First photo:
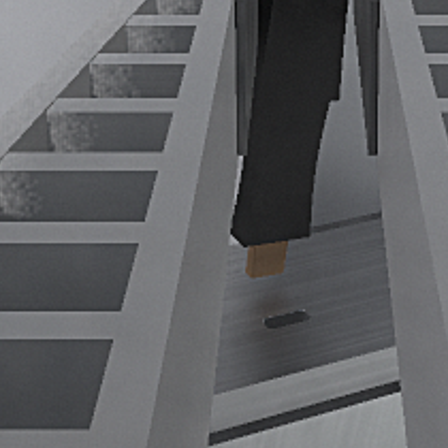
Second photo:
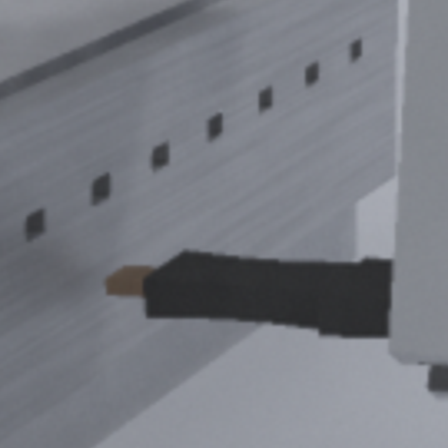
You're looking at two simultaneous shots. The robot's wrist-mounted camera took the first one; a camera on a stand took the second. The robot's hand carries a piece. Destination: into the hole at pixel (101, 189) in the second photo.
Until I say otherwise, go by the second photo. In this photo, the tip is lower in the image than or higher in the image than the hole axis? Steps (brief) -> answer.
Tip at [116, 279], hole at [101, 189]
Gap along the axis ≈ 1.5 mm
Pushed straight in, it lands at [99, 278]
Its miss has a component of 88.9 px toward the bottom of the picture
Scale that way ≈ 11.65 px/mm
Offset = 88.9 / 11.65 = 7.6 mm
Final answer: lower
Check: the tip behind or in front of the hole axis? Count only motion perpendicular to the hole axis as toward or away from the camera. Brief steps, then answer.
The second photo: tip at [116, 279], hole at [101, 189]
The first photo: tip at [264, 272], hole at [286, 319]
Let g be the gap along the axis, d the offset away from the second photo's camera, and s the offset downward in the second photo
s ≈ 7.6 mm
In the second photo it looks 1.7 mm out along the axis: 0.95 g + 0.31 d = 1.7
In the first photo it looks -2.5 mm across the axis (right is positive): -0.98 d - 0.21 s = -2.5
Solving: g = 1.5 mm, d = 0.9 mm
Final answer: behind
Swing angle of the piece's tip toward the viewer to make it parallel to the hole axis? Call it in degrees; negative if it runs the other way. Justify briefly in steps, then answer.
If it were straight, the piece would be seen about 72° from end-on
It's seen about 64° from end-on
Its rear end leans 72 - 64 = 8° toward the viewer, so its tip points away from the viewer
Final answer: 8
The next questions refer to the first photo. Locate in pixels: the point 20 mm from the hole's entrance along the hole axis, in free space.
[285, 149]
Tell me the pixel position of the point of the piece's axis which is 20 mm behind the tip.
[287, 107]
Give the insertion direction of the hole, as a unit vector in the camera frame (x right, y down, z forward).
[0.00, 0.96, 0.28]
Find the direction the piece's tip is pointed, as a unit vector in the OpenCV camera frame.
[-0.13, 0.96, 0.25]
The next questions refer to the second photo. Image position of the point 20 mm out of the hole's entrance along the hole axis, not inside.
[326, 204]
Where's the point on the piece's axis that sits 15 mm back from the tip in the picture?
[276, 291]
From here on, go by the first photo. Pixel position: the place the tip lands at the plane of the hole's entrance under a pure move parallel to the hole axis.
[264, 284]
